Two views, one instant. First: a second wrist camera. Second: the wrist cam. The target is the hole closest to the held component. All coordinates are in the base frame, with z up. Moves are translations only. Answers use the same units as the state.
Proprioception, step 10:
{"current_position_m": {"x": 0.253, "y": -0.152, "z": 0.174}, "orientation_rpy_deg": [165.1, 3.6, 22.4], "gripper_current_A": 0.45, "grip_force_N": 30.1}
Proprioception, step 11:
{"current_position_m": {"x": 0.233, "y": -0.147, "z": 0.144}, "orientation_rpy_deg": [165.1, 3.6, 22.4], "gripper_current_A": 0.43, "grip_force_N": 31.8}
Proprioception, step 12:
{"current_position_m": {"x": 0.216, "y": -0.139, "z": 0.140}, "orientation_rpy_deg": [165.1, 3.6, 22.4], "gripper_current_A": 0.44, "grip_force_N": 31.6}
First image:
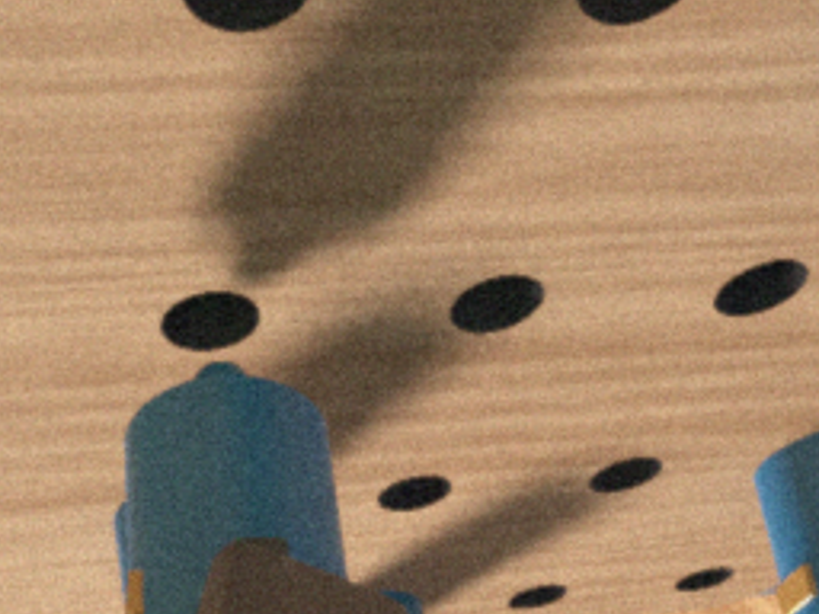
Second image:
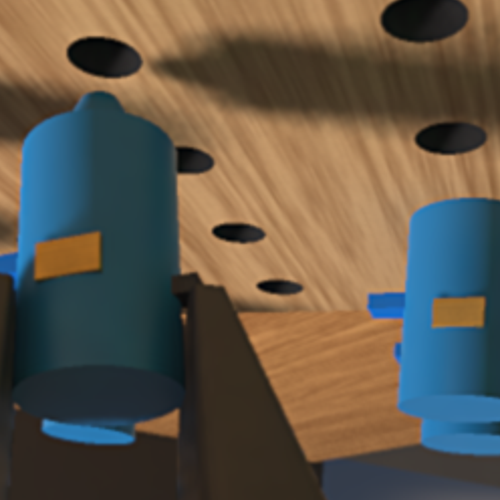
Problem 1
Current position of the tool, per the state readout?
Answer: {"x": 0.216, "y": -0.139, "z": 0.140}

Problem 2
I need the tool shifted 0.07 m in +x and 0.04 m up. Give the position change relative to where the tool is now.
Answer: {"x": 0.070, "y": 0.000, "z": 0.040}

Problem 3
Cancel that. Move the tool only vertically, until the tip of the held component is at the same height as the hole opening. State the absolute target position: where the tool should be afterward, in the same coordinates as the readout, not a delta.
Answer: {"x": 0.216, "y": -0.139, "z": 0.135}

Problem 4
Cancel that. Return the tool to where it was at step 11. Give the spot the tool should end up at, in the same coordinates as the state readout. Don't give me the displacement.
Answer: {"x": 0.233, "y": -0.147, "z": 0.144}
